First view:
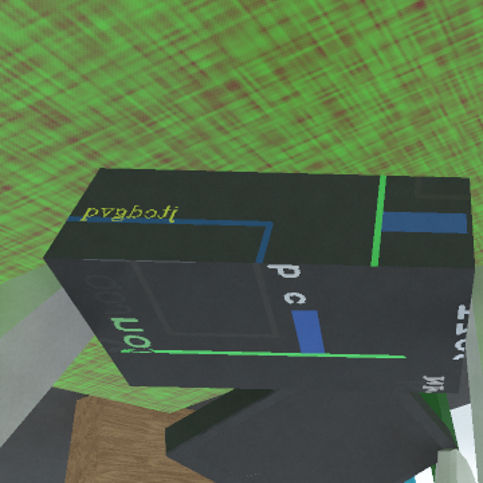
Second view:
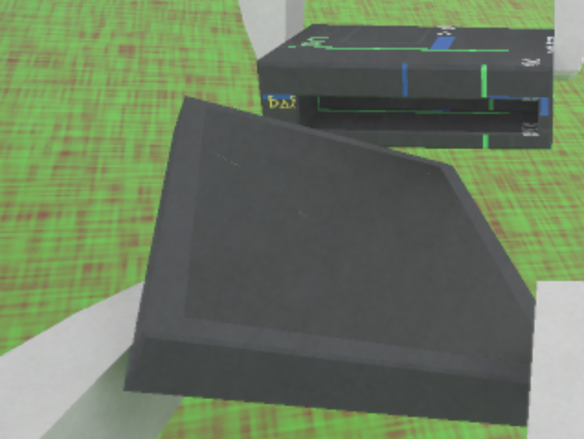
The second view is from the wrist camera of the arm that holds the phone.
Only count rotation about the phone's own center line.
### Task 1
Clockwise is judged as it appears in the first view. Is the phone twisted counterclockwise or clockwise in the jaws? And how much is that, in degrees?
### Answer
counterclockwise, 23 degrees
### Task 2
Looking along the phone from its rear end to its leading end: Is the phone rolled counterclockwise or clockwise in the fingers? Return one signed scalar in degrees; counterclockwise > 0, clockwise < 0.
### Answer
-23
